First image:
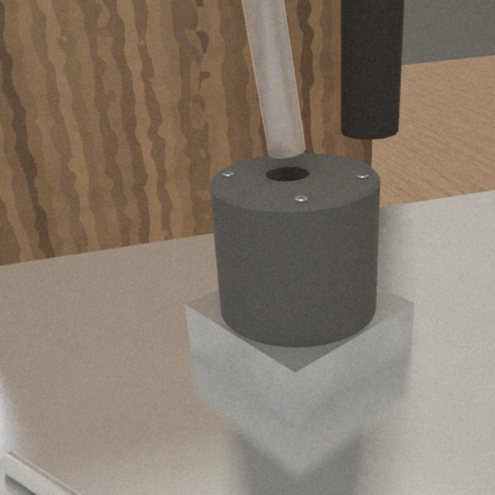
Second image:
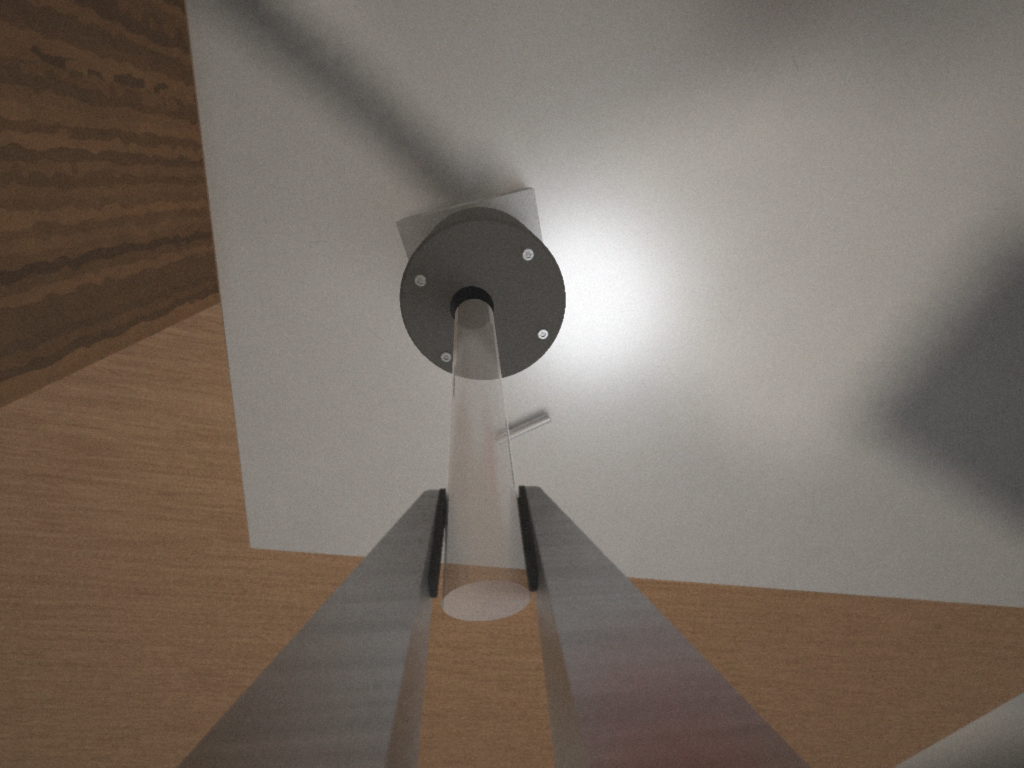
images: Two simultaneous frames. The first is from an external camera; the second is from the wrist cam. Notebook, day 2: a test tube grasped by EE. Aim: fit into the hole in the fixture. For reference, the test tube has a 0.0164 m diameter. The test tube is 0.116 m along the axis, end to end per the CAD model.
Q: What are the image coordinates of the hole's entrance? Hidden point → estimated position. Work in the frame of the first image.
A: (287, 173)
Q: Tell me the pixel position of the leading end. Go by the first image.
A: (287, 153)
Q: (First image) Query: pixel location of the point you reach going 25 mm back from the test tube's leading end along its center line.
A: (278, 98)
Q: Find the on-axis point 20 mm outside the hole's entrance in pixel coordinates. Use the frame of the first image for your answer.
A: (286, 130)
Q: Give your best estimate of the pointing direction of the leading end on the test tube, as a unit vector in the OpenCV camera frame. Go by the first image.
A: [0.18, 0.85, 0.50]
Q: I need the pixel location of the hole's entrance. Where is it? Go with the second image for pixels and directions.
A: (472, 308)
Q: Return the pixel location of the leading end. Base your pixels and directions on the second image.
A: (474, 315)
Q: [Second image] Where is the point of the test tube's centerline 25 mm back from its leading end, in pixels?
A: (475, 345)
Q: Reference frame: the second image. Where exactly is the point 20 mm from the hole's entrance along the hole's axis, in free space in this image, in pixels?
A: (471, 323)
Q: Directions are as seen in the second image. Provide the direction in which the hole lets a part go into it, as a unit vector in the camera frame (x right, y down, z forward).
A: [-0.09, -0.48, 0.87]
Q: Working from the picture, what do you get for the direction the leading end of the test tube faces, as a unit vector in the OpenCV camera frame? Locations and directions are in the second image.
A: [-0.10, -0.60, 0.79]
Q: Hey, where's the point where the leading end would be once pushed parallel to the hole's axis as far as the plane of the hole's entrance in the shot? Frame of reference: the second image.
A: (474, 308)
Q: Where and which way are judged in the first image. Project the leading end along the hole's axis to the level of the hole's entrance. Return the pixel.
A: (288, 174)
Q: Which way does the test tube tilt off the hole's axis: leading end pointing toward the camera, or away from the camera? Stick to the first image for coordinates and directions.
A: away
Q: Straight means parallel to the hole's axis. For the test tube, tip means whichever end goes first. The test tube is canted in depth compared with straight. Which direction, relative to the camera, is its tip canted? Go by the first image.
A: Away from the camera
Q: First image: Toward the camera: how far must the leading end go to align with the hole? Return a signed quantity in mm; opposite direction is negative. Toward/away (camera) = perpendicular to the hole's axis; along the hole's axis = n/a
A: -1.0
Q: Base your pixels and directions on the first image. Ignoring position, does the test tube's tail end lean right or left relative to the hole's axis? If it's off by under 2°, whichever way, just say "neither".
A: left
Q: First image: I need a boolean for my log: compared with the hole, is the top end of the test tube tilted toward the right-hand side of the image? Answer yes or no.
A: no
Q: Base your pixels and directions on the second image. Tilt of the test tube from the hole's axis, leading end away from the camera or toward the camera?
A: toward
